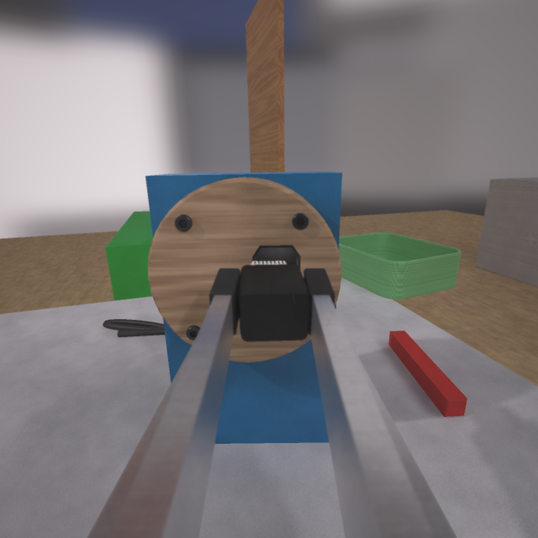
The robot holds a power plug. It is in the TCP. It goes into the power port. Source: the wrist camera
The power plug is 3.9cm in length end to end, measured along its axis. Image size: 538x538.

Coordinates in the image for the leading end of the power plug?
(268, 272)
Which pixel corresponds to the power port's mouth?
(276, 259)
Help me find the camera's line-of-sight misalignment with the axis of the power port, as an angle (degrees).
16
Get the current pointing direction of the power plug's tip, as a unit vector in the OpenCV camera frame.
[-0.05, -0.31, 0.95]
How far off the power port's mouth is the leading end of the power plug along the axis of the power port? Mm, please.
11.8 mm
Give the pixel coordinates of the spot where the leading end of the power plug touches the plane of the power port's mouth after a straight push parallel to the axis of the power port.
(269, 264)
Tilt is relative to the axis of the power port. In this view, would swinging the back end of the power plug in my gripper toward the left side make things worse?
No
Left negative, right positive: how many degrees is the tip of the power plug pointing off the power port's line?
-3°
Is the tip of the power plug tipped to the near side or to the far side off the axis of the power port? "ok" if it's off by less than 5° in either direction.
ok
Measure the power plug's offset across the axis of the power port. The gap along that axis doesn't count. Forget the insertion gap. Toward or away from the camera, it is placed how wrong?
Too far away from the camera
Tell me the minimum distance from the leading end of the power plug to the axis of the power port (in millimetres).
3.7
